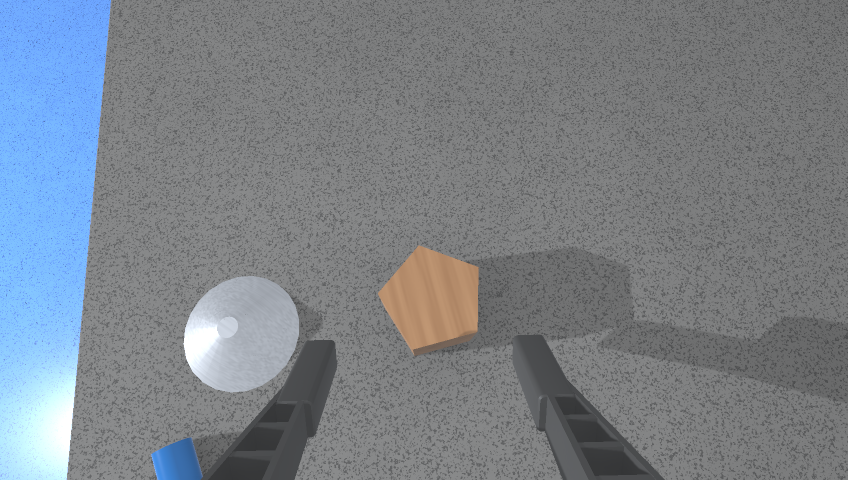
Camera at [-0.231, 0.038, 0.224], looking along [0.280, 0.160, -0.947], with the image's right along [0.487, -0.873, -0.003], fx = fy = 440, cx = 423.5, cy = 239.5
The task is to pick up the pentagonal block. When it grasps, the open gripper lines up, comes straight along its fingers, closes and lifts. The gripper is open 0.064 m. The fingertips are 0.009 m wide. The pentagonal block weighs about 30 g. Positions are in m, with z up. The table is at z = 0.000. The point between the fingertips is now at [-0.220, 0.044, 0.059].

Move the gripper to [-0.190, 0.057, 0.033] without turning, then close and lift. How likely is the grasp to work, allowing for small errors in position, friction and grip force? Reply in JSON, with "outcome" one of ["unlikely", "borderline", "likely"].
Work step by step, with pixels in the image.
Open fingertips: [360, 283] and [504, 280]
Their height above the table: 0.033 m
Way in: clear.
The fingers overlap it by 0.008 m from their tips.
Width at the pads: 0.044 m
Once gripped, the pads press on it head-on.
Weight: about 30 g
Center of mass: [432, 304]
The pads can hold that.
Answer: {"outcome": "likely"}

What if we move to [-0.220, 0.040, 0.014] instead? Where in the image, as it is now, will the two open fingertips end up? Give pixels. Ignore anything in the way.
[362, 366] and [501, 362]

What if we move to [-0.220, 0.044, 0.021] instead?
[352, 360] and [496, 357]

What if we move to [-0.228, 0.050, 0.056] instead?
[314, 367] and [488, 362]
